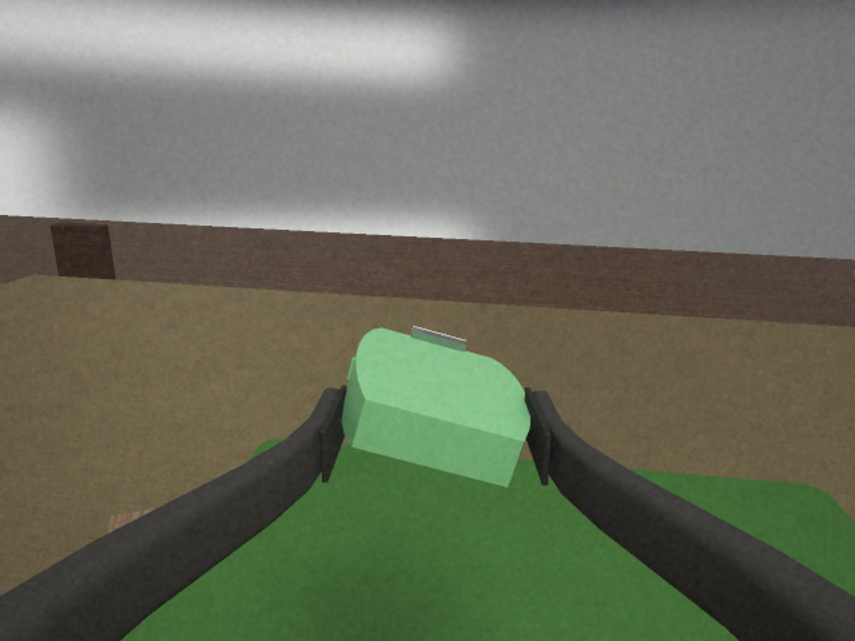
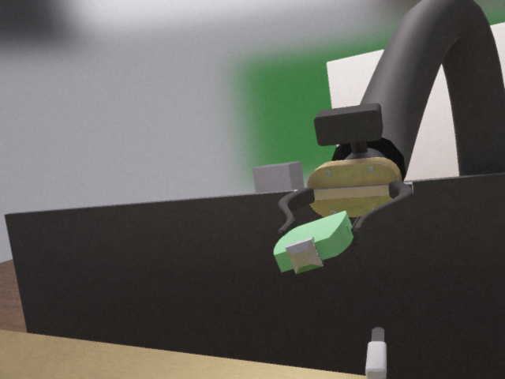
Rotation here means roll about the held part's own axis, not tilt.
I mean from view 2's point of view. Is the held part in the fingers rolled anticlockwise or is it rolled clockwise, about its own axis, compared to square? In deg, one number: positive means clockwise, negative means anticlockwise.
-15.9

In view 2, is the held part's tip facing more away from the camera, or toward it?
Toward
